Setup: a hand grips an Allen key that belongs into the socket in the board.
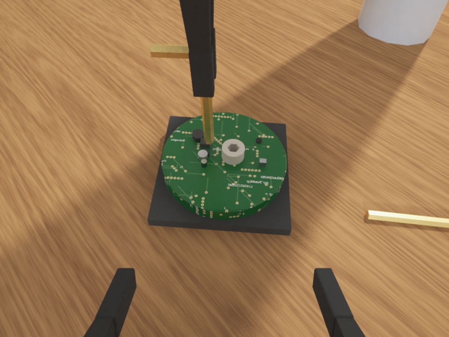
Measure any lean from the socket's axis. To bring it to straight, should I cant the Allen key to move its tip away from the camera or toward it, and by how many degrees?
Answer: Tip toward the camera, 4°
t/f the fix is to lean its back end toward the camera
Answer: false
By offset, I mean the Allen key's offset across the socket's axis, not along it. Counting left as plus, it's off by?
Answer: 14.4 mm
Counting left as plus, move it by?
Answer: -14.4 mm
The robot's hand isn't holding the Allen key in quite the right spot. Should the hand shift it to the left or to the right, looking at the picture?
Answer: It should shift it to the right.
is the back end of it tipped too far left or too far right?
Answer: left
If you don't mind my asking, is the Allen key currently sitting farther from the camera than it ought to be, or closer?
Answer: farther
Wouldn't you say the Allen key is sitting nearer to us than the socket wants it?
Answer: No
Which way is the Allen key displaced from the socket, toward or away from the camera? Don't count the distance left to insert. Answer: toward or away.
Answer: away
